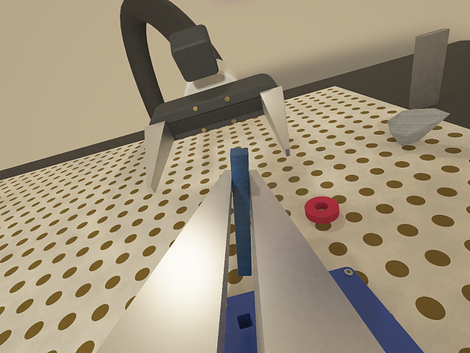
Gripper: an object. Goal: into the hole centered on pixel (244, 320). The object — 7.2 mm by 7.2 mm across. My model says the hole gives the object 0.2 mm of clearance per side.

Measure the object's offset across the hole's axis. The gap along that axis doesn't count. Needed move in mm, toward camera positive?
9 mm
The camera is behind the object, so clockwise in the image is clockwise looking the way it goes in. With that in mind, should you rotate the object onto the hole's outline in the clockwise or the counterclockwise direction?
Rotate it in the counterclockwise direction.
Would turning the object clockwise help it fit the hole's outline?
No.
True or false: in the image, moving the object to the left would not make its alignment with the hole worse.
True
